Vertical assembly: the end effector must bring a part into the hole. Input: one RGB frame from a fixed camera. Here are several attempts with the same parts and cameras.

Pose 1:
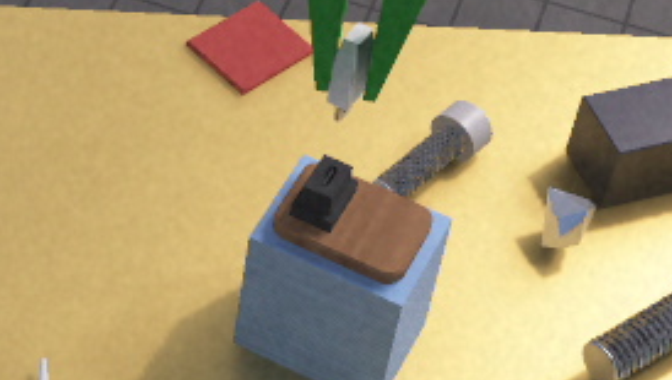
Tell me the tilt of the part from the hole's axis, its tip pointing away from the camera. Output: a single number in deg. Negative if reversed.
-8.8
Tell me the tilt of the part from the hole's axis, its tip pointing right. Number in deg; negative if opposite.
-0.8
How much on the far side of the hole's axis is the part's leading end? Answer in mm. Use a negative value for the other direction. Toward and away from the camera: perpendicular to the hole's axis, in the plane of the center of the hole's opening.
1.2
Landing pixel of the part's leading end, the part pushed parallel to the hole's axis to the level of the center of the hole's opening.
(330, 173)
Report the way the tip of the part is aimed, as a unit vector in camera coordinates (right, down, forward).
[-0.06, 0.78, 0.63]

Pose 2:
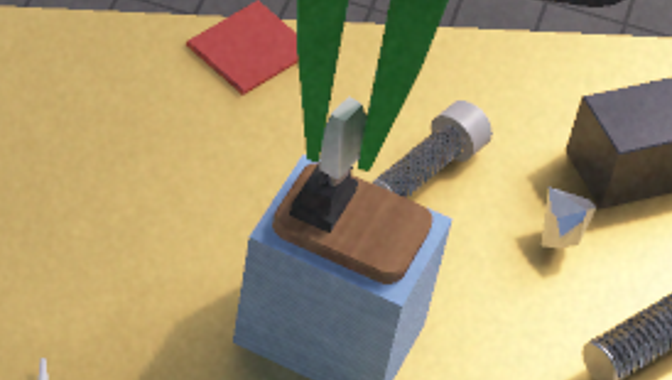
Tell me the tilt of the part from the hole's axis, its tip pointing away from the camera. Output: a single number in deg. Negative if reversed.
-1.9
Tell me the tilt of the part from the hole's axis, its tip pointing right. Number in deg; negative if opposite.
3.1
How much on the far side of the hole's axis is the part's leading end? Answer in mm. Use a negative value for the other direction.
-0.4
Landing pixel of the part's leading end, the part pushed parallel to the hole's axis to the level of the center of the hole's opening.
(338, 179)
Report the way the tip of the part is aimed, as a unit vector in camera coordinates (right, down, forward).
[0.03, 0.71, 0.70]

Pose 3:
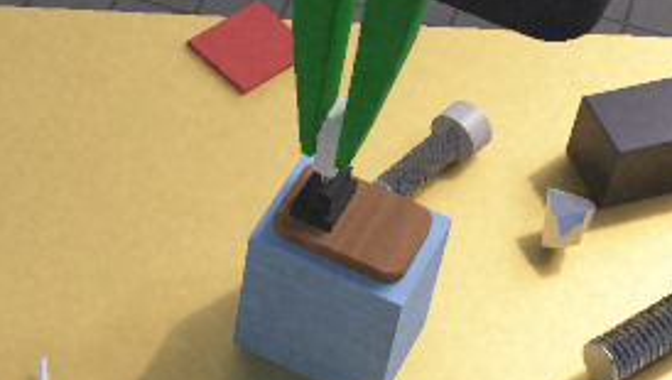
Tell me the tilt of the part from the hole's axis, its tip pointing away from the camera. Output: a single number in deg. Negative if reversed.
0.0
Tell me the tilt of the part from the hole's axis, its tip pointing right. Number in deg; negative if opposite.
0.0
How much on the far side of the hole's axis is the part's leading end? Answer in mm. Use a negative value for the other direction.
0.0
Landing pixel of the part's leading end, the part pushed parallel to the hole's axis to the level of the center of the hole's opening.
(328, 176)
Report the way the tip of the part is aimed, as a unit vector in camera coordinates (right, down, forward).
[-0.01, 0.68, 0.73]

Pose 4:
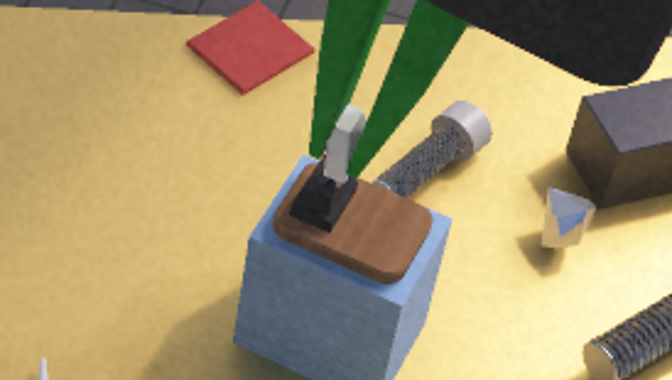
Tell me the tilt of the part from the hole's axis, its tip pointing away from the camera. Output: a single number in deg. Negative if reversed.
5.2
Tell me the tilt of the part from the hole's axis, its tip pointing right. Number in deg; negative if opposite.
2.0
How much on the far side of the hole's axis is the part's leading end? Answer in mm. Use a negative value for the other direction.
-0.3
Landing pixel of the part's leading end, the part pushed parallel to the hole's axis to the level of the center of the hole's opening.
(340, 179)
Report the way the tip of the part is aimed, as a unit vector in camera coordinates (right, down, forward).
[0.04, 0.62, 0.79]

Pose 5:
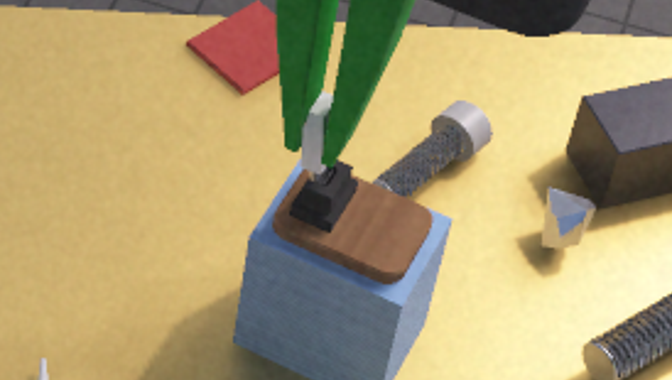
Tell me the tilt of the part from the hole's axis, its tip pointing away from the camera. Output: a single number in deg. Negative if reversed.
-1.2
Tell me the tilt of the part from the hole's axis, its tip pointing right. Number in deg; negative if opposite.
4.1
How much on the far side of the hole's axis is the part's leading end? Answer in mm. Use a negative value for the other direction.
0.2
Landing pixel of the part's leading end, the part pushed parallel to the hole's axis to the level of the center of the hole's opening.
(318, 173)
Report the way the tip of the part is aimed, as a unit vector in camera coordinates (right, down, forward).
[0.05, 0.70, 0.71]

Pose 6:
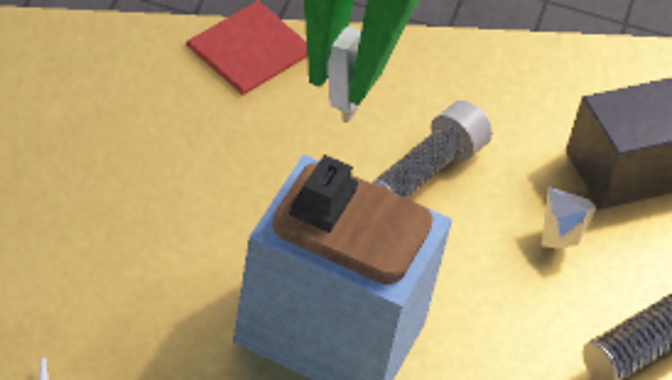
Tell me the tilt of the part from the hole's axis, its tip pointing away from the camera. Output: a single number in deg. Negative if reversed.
-4.0
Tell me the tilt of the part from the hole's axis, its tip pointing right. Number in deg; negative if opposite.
9.8
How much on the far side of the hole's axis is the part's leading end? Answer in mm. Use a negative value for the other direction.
9.7
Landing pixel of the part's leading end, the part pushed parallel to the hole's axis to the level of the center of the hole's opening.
(342, 154)
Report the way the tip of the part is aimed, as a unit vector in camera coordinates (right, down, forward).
[0.14, 0.75, 0.65]

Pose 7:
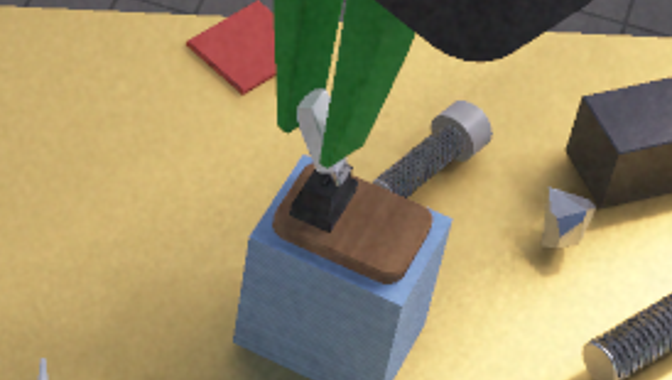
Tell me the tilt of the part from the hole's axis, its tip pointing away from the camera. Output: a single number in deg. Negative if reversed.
-11.3
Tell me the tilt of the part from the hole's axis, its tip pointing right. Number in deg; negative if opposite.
26.9
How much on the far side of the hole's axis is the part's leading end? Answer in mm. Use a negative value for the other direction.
-0.5
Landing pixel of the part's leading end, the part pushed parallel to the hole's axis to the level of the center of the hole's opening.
(342, 180)
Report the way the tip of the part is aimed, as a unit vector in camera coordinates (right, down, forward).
[0.38, 0.80, 0.46]

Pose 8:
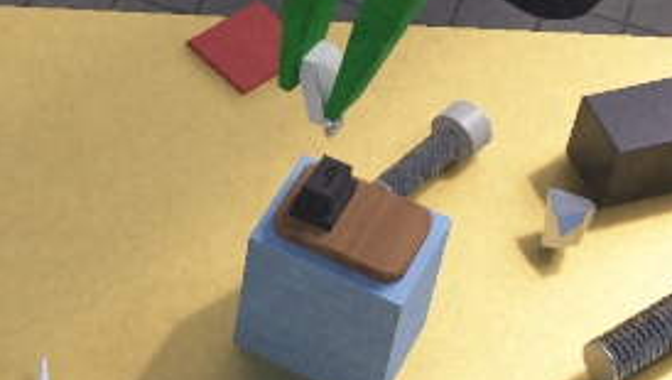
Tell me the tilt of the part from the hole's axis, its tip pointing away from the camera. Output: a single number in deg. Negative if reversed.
-5.7
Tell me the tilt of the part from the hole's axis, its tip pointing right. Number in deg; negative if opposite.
17.4
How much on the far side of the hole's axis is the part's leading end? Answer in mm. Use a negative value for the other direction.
-2.1
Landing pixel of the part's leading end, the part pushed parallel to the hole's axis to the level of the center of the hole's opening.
(325, 180)
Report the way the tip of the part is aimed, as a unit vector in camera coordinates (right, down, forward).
[0.26, 0.77, 0.59]
